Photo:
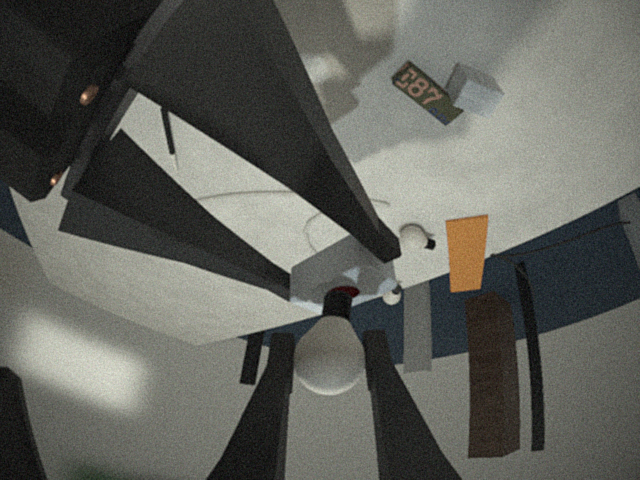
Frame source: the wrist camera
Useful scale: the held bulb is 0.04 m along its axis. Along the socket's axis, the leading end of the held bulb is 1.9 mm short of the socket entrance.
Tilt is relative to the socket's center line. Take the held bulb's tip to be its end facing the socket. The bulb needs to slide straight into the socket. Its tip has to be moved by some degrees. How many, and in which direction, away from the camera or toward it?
5 degrees, toward the camera.

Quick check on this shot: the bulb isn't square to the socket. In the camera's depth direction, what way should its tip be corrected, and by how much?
Toward the camera, 5°

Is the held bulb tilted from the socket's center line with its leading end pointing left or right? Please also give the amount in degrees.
Right, 9°

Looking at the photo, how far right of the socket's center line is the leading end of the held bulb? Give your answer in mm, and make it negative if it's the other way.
-2.3

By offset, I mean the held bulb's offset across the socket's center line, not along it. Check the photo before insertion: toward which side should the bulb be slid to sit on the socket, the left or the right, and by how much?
The right, 2.3 mm

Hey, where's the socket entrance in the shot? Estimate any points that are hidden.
(343, 293)

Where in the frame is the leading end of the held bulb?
(338, 297)

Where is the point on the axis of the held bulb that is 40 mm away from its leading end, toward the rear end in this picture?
(324, 392)

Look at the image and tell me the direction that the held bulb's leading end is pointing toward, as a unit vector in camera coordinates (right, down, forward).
[0.16, -0.72, 0.67]

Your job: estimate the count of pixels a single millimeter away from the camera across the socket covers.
1.1

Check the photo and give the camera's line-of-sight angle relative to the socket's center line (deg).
63°

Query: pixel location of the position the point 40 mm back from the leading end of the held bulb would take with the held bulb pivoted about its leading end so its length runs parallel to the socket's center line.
(342, 395)

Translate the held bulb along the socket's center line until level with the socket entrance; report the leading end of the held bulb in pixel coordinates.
(338, 293)

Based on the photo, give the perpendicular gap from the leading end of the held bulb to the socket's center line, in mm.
2.3 mm
